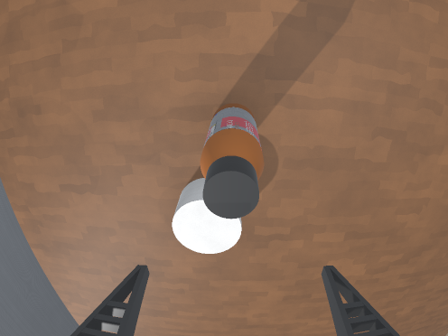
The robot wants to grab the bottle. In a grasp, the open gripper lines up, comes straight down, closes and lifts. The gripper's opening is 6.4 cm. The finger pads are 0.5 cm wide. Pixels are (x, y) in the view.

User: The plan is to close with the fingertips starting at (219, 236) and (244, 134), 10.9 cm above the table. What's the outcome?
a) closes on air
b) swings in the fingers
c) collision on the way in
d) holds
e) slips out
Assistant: d
